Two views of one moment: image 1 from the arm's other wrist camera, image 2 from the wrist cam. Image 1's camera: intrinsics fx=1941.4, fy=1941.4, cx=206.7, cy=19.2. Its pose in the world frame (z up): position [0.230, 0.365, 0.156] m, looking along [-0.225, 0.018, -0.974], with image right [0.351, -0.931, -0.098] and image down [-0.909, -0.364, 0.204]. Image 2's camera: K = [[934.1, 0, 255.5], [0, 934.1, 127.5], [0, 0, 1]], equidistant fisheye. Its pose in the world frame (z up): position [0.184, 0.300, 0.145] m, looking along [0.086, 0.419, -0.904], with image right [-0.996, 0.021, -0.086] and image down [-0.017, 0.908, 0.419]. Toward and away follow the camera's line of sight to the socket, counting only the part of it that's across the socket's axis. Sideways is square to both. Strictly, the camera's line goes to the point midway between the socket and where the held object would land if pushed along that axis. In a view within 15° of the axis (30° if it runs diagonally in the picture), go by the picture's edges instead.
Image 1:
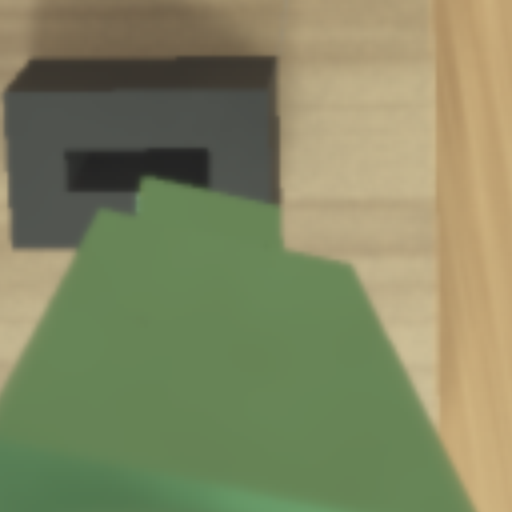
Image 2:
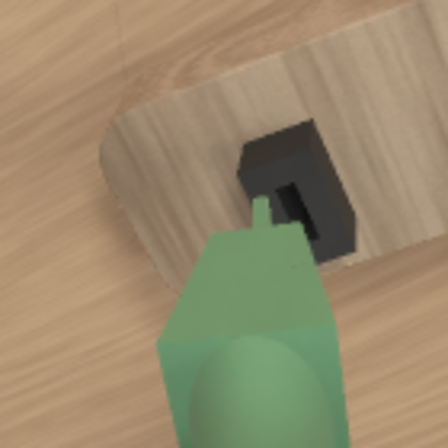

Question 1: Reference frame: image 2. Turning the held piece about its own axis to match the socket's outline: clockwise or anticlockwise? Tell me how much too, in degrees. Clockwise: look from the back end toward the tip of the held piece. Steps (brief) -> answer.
Across its tip, its midline runs from (258, 227) to (272, 225)
Matched to the socket, that would run from (259, 229) to (271, 224)
So it's rolled about 15° clockwise
Final answer: anticlockwise, 15°
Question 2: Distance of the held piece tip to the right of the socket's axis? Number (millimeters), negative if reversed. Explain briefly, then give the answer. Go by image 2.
Tip at (265, 226), socket at (298, 214)
Gap along the axis ≈ 12.4 mm
Pushed straight in, it lands at (272, 181)
Its miss has a component of 29.7 px to the left
Scale that way ≈ 7.0 px/mm
Offset = 29.7 / 7.0 = 4.2 mm
Final answer: -4.2
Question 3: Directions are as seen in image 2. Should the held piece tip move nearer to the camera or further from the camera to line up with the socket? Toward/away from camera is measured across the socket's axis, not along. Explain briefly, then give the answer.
Image 2: tip at (265, 226), socket at (298, 214)
Image 1: tip at (209, 204), socket at (137, 170)
Let g be the gap along the axis, d the offset away from image 2's camera, and s the offset to the right in image 2
s ≈ -4.2 mm
In image 2 it looks 2.0 mm out along the axis: 0.5 g + 0.86 d + 0.03 s = 2.0
In image 1 it looks 4.9 mm across the axis (right is positive): -1.0 d - 0.04 s = 4.9
Solving: g = 12.4 mm, d = -4.7 mm
Final answer: further
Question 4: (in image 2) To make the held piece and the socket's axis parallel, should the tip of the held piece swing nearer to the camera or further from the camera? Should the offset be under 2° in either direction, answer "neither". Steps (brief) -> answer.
Tip at (265, 226)
30 mm back along its center line: (263, 347)
If it were straight, that would be at (242, 375)
The difference has a component of 27.9 px nearer to the camera
At about 7.49 px/mm, that's 27.9 / 7.49 = 3.7 mm
Its back end leans asin(3.7 / 30) = 7° that way, so its tip points further from the camera
Final answer: nearer
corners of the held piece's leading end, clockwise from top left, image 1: (146, 177), (277, 205), (270, 231), (140, 202)
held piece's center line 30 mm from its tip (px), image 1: (200, 457)
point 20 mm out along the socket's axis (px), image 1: (92, 265)
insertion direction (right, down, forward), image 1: [0.10, -0.20, 0.97]
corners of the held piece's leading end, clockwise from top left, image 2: (254, 198), (267, 196), (276, 254), (262, 256)
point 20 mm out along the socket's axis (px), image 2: (290, 293)
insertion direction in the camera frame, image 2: [0.09, -0.42, 0.90]
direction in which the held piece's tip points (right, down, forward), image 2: [0.01, -0.31, 0.95]
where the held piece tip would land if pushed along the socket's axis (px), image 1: (226, 150)
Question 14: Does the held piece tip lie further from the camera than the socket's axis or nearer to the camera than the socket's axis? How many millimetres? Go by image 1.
nearer, 3.7 mm
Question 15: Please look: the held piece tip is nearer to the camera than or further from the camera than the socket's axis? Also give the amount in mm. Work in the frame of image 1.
nearer, 3.7 mm
